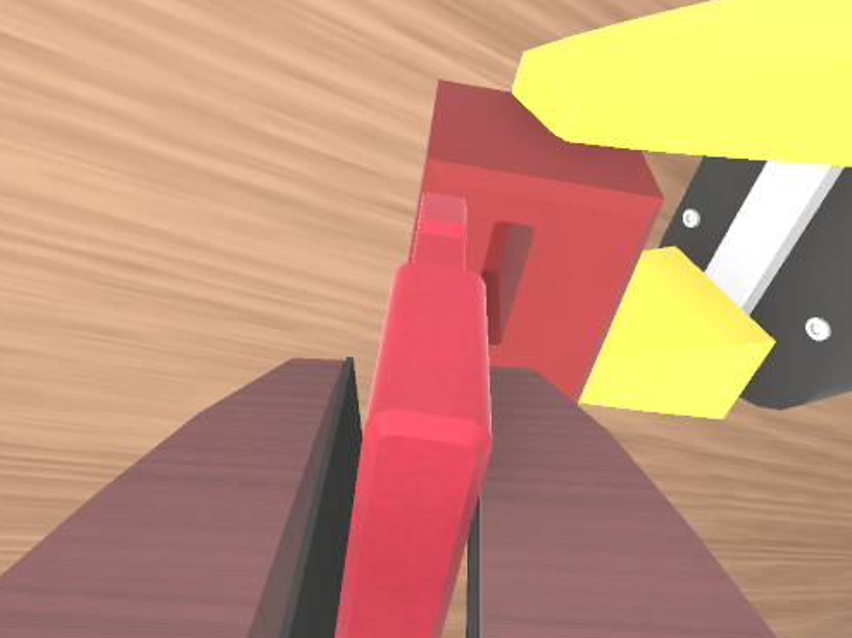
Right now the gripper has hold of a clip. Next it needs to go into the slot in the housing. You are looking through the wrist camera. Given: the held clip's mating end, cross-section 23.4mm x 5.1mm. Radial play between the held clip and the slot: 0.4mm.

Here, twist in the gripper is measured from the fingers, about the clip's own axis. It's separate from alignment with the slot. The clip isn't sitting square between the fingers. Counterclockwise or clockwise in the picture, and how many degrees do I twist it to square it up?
Counterclockwise, 9°

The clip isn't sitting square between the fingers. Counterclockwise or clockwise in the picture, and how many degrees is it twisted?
Clockwise, 9°

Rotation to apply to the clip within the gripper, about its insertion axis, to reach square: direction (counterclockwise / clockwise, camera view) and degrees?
counterclockwise, 9°

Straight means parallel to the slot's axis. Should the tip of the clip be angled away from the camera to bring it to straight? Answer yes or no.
no

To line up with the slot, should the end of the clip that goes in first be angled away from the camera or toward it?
toward

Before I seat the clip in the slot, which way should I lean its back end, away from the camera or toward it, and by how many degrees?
Away from the camera, by 6 degrees.

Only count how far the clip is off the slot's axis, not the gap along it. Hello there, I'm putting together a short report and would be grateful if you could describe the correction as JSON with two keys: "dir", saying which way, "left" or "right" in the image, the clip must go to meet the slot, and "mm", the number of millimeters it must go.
{"dir": "right", "mm": 9.0}

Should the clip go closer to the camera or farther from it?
Farther
